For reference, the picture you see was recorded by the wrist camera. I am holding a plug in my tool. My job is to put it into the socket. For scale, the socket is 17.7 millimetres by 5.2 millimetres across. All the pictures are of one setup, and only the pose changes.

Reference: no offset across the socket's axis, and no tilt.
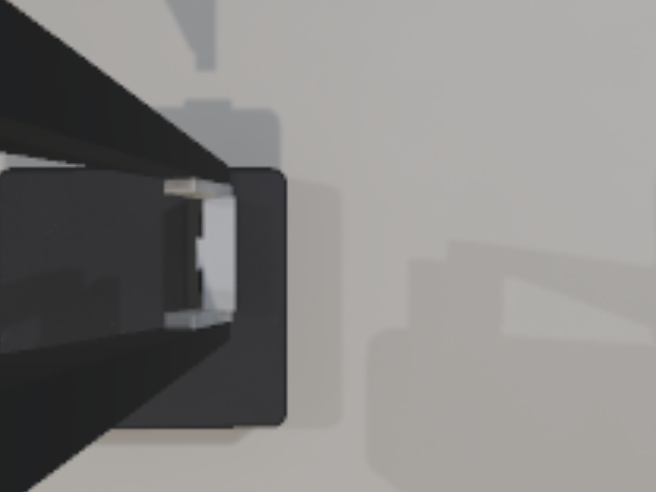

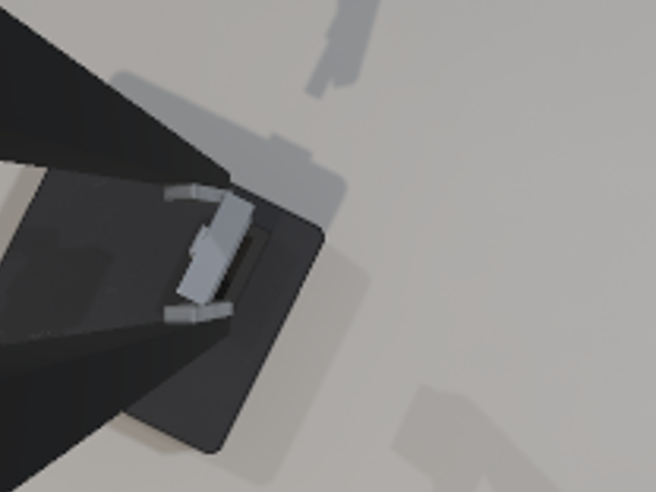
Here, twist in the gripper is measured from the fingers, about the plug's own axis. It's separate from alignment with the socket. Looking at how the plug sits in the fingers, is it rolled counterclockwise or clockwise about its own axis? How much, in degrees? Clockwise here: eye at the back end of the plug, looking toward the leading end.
clockwise, 27°

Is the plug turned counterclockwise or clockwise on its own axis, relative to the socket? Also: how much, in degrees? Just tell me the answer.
0°

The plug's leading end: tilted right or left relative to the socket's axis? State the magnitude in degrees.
0°

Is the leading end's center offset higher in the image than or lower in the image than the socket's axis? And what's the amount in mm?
higher, 0.1 mm

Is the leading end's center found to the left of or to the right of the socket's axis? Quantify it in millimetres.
left, 0.2 mm
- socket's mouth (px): [224, 269]

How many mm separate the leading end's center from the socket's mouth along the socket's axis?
Unclear when looking along the axis: probably 26 to 45 mm. A side view would settle it.
